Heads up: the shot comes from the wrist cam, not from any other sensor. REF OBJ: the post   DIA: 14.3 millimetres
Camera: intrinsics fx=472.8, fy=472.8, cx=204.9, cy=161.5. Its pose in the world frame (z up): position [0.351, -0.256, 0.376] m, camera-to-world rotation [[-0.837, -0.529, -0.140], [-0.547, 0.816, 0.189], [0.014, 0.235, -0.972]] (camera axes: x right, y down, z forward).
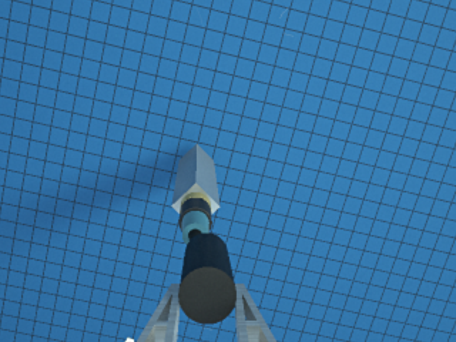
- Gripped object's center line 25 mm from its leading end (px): (206, 269)
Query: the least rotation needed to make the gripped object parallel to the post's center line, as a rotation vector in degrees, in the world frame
[-8, -6, 0]
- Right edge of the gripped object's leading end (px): (227, 253)
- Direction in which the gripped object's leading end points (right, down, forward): [0.00, -0.05, 1.00]
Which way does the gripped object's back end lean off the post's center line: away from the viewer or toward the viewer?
Toward
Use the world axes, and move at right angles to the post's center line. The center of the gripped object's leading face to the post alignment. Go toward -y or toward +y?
+y
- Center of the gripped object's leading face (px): (206, 253)
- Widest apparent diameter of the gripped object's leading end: 43 px
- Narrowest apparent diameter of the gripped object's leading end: 42 px
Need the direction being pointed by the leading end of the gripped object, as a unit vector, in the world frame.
[-0.11, 0.15, -0.98]
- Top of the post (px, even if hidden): (195, 244)
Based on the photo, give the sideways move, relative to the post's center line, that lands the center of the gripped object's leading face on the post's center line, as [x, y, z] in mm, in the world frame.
[4.1, 3.0, 0.0]
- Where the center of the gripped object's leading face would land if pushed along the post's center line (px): (206, 244)
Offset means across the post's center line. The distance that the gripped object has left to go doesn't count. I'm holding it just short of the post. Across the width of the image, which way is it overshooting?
To the right.
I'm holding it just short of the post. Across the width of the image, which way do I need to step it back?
To the left.
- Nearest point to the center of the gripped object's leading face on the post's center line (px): (194, 254)
